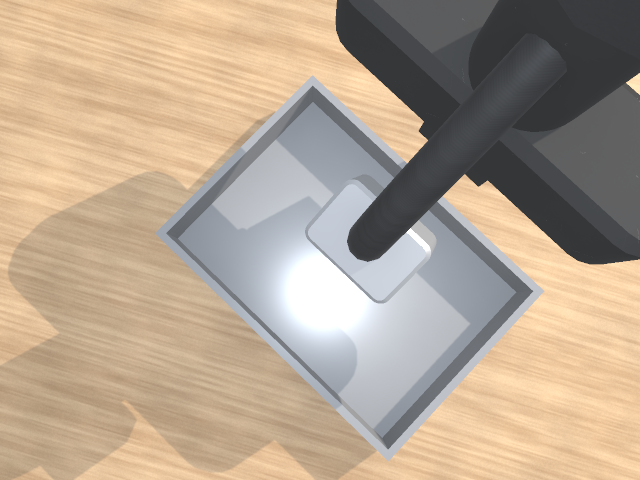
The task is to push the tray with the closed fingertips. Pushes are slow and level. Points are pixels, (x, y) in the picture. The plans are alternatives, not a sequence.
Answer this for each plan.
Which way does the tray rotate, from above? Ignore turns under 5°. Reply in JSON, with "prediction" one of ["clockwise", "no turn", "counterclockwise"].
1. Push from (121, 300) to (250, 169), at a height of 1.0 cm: {"prediction": "clockwise"}
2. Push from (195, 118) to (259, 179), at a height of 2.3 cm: {"prediction": "no turn"}
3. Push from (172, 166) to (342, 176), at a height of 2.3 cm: {"prediction": "clockwise"}
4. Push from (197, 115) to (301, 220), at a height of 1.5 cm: {"prediction": "no turn"}
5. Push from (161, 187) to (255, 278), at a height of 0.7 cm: {"prediction": "counterclockwise"}
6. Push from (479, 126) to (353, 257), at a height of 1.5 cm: {"prediction": "no turn"}
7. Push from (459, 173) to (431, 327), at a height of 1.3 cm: {"prediction": "clockwise"}
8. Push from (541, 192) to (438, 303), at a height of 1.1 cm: {"prediction": "clockwise"}
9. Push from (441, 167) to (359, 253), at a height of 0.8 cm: {"prediction": "no turn"}
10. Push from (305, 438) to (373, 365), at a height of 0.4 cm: {"prediction": "counterclockwise"}
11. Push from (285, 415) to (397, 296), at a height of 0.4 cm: {"prediction": "counterclockwise"}
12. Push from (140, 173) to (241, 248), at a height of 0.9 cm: {"prediction": "counterclockwise"}
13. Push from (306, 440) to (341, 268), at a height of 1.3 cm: {"prediction": "no turn"}
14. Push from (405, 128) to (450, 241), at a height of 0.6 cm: {"prediction": "clockwise"}
